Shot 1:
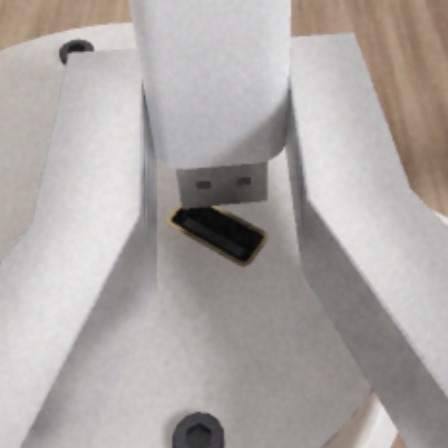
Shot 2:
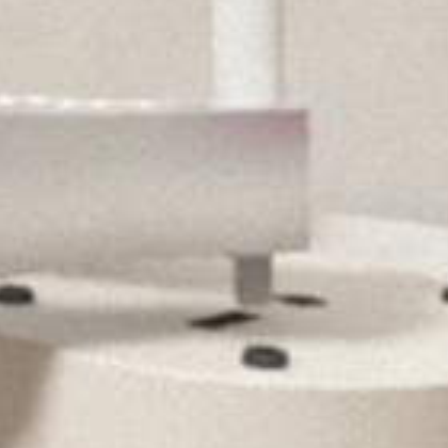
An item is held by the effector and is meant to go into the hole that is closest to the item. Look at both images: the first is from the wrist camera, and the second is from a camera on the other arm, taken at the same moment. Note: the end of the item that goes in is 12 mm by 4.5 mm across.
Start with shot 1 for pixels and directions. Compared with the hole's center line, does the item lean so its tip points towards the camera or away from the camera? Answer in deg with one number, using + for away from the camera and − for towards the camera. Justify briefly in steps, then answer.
If it were straight, the item would be seen about 38° from end-on
It's seen about 32° from end-on
Its tail end leans 38 - 32 = 6° towards the camera, so its tip points away from the camera
So: 6
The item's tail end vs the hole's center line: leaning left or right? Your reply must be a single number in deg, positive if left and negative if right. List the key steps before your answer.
Tip at (224,191)
30 mm back along its center line: (214,48)
If it were straight, that would be at (227,30)
The difference has a component of 12.7 px left
At about 8.74 px/mm, that's 12.7 / 8.74 = 1.5 mm
Its tail end leans asin(1.5 / 30) = 3° that way, so its tip points right
So: 3
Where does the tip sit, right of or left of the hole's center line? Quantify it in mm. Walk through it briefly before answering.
Tip at (224,191), hole at (217,228)
Gap along the axis ≈ 3.7 mm
Pushed straight in, it lands at (223,207)
Its miss has a component of 6.6 px right
Scale that way ≈ 7.12 px/mm
Offset = 6.6 / 7.12 = 0.9 mm
So: Right, 0.9 mm
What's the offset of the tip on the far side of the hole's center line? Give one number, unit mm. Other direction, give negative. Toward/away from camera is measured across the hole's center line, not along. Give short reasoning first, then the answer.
Shot 1: tip at (224,191), hole at (217,228)
Shot 2: tip at (252,297), hole at (223,320)
Let g be the gap along the axis, d the offset away from shot 1's camera, and s the offset to the right in shot 1
s ≈ 0.9 mm
In shot 1 it looks 5.0 mm out along the axis: 0.58 g + 0.82 d - 0.01 s = 5.0
In shot 2 it looks 3.4 mm out along the axis: 0.97 g - 0.23 s = 3.4
Solving: g = 3.7 mm, d = 3.5 mm
So: 3.5
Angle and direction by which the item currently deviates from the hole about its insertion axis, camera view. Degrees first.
38° counterclockwise
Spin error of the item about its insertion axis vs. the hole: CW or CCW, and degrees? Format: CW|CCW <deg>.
CCW 38
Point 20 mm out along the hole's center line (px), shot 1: (218,131)
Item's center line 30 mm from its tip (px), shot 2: (249,62)
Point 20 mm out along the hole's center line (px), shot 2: (236,169)
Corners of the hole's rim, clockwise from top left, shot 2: (179,324), (234,310), (266,317), (212,332)
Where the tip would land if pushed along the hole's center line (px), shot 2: (250,324)
